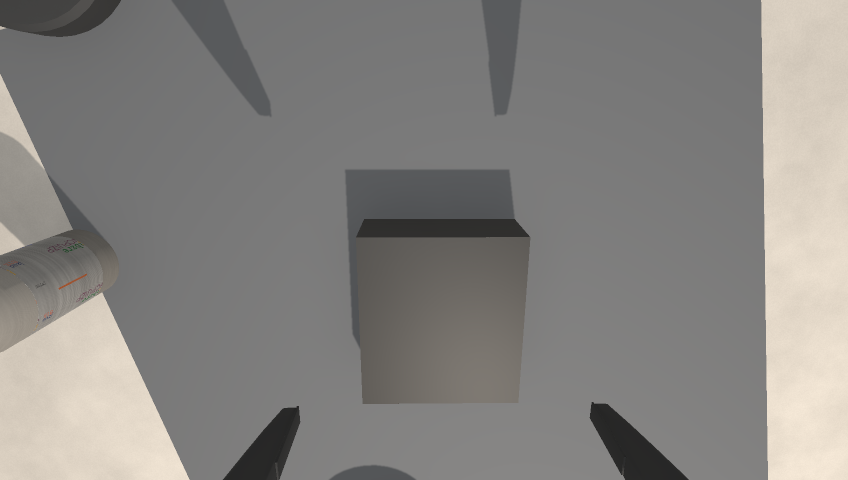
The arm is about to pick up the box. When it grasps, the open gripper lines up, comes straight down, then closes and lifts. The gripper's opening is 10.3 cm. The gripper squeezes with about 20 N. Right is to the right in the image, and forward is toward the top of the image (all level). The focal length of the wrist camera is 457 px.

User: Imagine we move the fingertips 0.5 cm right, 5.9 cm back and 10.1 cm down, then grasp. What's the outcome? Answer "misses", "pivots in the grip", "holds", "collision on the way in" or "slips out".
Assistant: holds

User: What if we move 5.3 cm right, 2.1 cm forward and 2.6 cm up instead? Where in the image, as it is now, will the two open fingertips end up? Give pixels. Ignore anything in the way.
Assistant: [456, 409] and [811, 405]

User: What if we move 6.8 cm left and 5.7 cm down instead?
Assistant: [182, 337] and [402, 334]

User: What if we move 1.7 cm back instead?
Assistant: [303, 452] and [585, 448]

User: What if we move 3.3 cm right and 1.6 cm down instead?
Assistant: [396, 385] and [659, 382]
